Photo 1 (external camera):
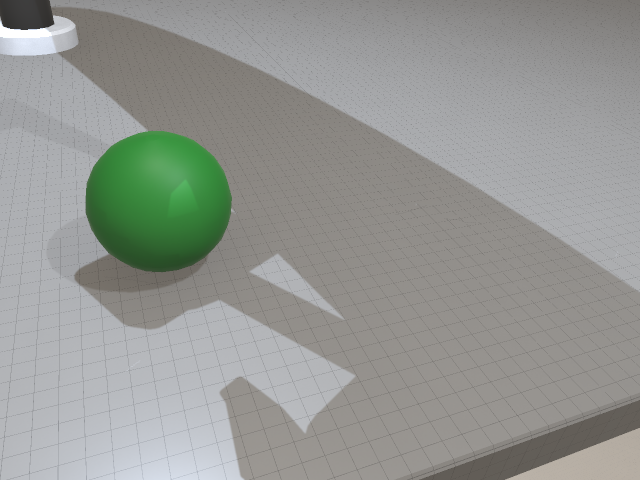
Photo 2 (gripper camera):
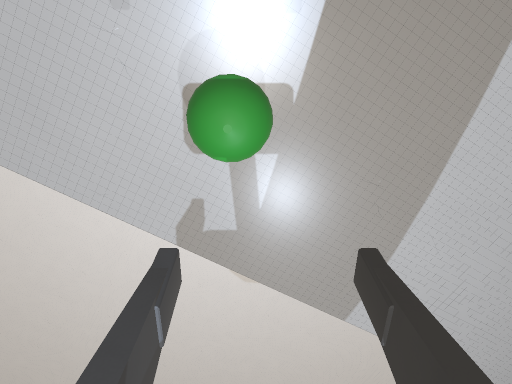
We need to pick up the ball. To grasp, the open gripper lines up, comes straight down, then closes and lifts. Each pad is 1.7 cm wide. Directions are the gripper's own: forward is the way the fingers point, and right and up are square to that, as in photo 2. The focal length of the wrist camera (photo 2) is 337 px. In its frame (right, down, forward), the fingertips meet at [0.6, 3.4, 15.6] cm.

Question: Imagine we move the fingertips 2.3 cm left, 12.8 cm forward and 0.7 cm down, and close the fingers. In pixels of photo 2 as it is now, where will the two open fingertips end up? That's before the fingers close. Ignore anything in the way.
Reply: [181, 177] and [280, 178]

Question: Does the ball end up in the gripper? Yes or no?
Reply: No
